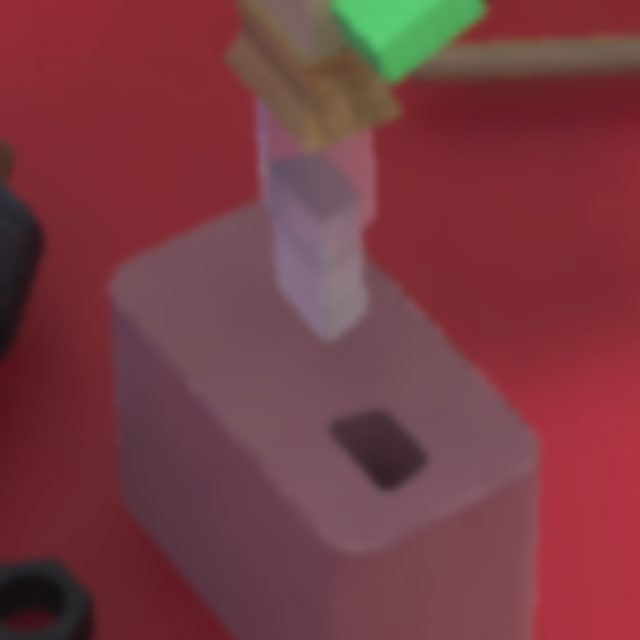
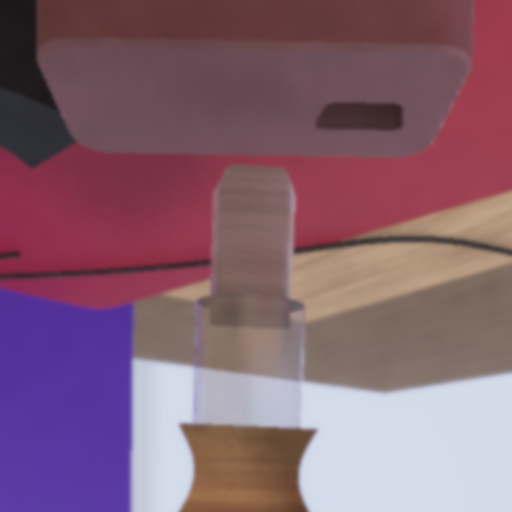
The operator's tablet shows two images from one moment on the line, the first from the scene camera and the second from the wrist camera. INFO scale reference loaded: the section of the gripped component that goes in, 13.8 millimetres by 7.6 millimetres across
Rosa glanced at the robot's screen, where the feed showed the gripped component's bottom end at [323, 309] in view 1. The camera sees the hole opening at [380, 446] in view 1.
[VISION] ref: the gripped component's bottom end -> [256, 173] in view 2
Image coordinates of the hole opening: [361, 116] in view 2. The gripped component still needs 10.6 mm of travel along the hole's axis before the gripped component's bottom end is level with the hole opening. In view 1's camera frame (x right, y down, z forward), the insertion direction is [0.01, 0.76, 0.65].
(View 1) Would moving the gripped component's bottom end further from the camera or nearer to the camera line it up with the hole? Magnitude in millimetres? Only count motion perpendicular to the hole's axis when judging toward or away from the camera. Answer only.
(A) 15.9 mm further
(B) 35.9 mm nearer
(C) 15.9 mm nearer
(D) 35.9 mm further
C
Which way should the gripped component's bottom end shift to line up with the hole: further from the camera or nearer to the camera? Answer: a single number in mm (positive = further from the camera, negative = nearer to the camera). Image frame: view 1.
-15.9
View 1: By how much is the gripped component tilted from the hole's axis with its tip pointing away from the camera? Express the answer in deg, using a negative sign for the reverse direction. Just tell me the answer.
-0.5
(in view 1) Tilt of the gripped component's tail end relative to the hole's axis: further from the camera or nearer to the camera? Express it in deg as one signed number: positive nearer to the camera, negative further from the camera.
-0.5
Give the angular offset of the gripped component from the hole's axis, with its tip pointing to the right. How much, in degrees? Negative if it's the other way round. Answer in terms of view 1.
+1.7
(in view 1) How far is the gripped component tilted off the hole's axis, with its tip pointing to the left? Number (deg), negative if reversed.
-1.7
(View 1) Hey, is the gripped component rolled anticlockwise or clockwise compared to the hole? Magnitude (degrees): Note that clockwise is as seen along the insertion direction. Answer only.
clockwise, 2.7°
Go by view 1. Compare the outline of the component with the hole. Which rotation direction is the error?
Clockwise
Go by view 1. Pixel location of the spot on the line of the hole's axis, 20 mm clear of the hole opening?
[381, 345]
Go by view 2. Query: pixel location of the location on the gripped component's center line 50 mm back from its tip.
[244, 476]
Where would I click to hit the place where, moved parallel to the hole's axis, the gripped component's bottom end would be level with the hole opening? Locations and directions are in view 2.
[257, 108]
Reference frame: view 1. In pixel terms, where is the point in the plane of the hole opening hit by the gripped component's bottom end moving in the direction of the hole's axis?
[324, 362]
